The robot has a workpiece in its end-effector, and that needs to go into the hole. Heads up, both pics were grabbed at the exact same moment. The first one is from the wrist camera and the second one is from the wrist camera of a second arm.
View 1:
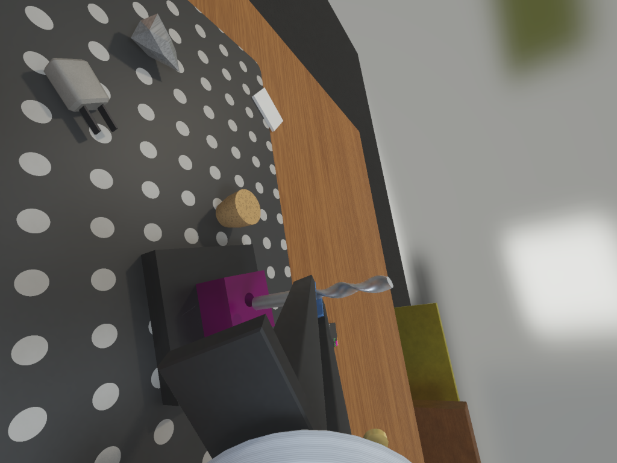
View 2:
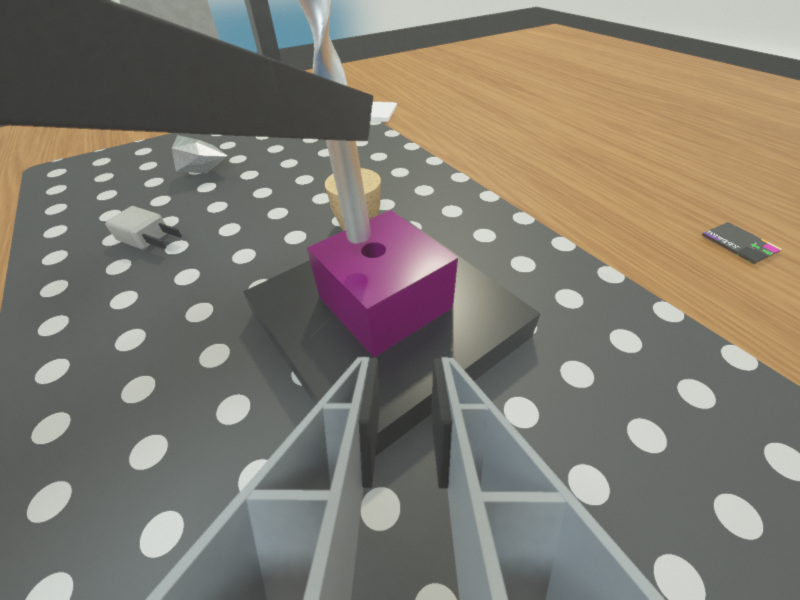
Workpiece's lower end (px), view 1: (255, 303)
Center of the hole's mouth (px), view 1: (249, 299)
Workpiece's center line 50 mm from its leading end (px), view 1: (312, 294)
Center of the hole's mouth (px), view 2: (373, 250)
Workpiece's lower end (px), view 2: (359, 237)
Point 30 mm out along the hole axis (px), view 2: (366, 186)
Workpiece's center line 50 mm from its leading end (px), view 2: (334, 104)
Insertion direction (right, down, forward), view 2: [0.03, 0.70, 0.72]
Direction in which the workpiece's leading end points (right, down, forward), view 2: [0.07, 0.68, 0.73]
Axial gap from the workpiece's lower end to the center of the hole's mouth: 11.7 mm
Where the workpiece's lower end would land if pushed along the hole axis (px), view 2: (362, 260)
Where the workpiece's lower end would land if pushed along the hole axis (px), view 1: (243, 305)
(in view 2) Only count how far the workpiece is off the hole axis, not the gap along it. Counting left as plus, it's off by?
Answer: 5.1 mm
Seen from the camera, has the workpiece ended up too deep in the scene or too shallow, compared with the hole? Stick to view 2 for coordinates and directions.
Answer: Too shallow
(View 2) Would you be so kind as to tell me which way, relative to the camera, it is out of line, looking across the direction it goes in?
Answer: Toward the camera
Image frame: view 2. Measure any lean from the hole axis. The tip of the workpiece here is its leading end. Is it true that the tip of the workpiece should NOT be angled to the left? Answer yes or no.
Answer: no
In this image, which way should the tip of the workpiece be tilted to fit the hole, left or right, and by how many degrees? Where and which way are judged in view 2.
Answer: Left, 3 degrees
